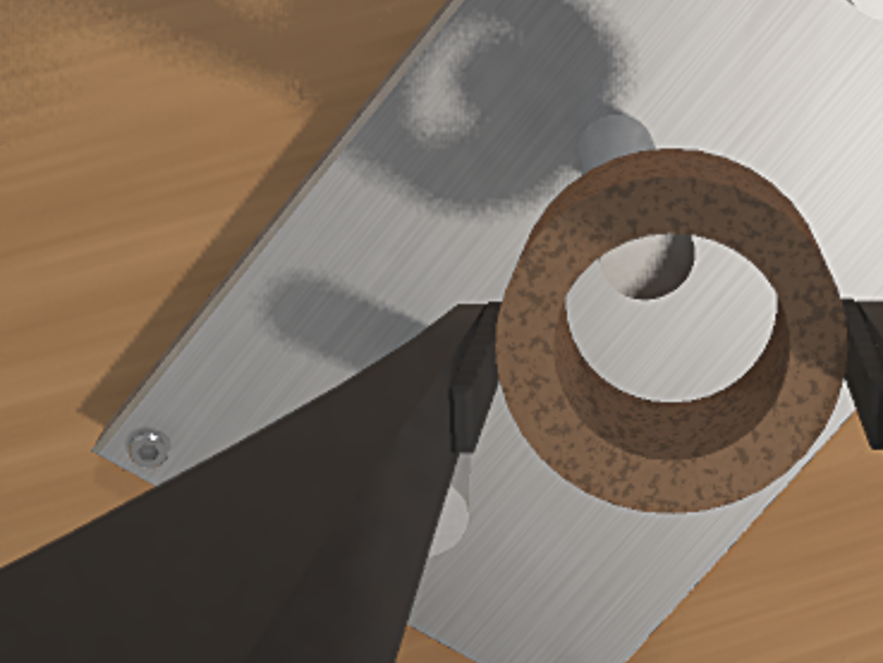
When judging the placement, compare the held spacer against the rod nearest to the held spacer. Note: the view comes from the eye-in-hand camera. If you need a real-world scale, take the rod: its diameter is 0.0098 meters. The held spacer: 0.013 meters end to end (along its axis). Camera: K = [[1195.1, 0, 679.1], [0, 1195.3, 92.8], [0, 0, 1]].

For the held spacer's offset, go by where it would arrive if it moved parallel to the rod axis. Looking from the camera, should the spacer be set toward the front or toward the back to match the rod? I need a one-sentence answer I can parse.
It should be set toward the front.
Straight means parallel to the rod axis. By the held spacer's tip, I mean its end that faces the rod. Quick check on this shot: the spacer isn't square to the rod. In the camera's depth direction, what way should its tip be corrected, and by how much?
Toward the camera, 11°
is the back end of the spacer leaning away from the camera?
no
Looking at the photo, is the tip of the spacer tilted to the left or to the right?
To the right.
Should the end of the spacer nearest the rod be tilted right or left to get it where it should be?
left
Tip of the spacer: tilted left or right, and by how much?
Right by 5°
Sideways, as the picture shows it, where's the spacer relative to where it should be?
Too far right
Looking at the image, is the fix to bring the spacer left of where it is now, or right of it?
The fix is to bring it left.
